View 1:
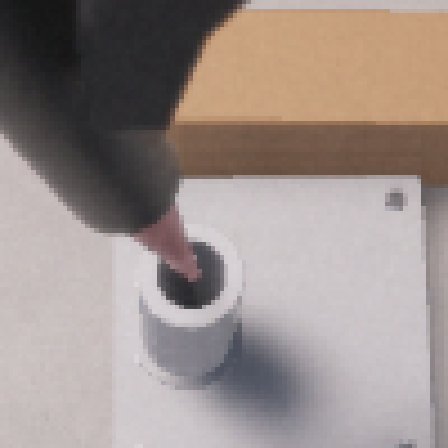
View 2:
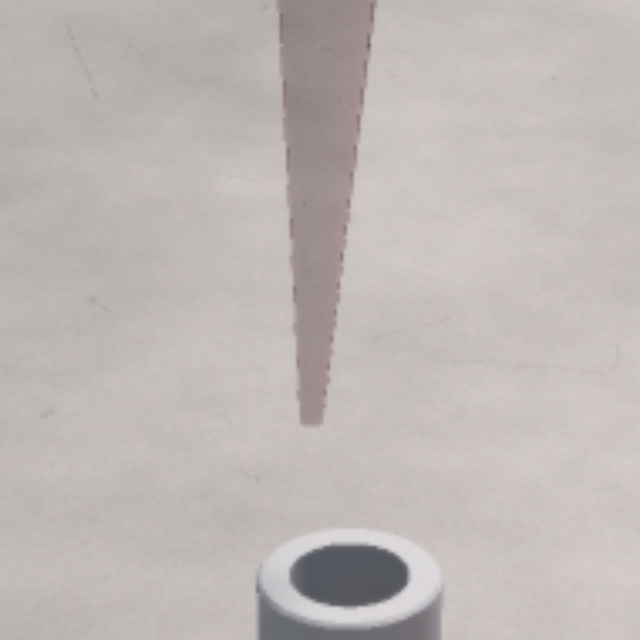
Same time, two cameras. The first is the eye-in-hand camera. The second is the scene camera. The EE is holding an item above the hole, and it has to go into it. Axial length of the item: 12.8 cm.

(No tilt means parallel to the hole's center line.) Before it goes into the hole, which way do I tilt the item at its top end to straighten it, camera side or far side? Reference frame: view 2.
Camera side
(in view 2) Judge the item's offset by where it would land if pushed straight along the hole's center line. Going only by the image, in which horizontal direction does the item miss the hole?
Leftward
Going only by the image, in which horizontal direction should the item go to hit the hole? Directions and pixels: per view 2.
Rightward
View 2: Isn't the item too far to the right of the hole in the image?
No
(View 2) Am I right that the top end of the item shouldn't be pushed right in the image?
Yes
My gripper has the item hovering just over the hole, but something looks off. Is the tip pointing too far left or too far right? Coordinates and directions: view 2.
Too far left.
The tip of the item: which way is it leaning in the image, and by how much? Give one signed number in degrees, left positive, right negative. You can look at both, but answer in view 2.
3°
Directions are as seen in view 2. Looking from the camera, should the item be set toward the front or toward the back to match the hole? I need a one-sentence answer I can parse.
It should be set toward the front.
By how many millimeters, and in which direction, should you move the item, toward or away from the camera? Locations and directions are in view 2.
1 mm toward the camera
